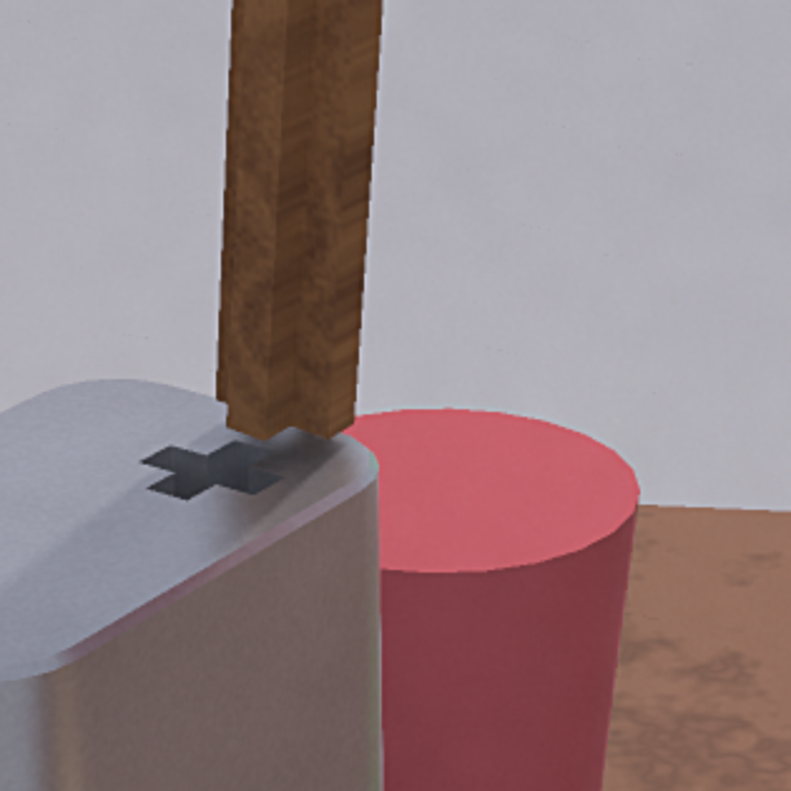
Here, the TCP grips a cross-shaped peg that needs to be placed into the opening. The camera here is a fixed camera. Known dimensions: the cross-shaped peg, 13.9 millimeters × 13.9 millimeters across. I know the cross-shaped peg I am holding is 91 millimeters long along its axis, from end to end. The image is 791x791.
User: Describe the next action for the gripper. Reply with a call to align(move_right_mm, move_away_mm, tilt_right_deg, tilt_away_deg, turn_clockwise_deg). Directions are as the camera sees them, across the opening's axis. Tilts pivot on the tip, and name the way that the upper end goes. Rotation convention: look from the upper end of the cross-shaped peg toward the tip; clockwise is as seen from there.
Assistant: align(-7.5, -9.0, -4, 3, 2)

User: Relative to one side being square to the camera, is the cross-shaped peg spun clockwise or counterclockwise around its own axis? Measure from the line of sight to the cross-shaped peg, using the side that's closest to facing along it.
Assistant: clockwise

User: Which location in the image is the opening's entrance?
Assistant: (211, 469)

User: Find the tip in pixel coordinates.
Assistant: (284, 411)

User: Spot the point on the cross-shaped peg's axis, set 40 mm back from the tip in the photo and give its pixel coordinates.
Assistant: (305, 29)

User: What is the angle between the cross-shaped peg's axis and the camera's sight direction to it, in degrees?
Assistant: 65 degrees

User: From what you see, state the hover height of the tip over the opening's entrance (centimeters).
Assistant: 0.22 cm

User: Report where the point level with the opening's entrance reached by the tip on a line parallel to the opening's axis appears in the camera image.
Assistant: (285, 432)
